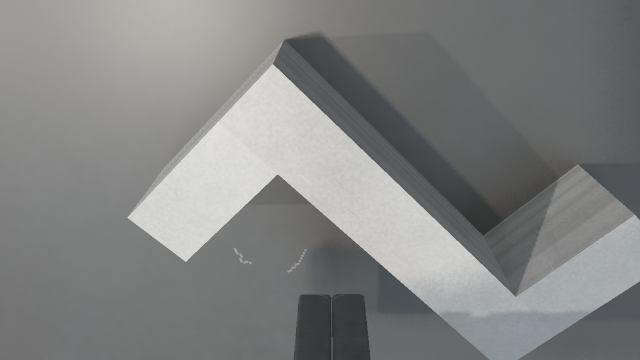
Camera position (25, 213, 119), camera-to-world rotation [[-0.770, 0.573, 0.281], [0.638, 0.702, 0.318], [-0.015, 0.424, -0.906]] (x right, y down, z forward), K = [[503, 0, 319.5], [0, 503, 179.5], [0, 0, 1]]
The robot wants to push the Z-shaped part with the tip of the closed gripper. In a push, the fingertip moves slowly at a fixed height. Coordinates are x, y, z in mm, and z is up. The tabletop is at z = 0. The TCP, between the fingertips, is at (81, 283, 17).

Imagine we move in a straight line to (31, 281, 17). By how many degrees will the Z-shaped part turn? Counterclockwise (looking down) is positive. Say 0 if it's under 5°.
32
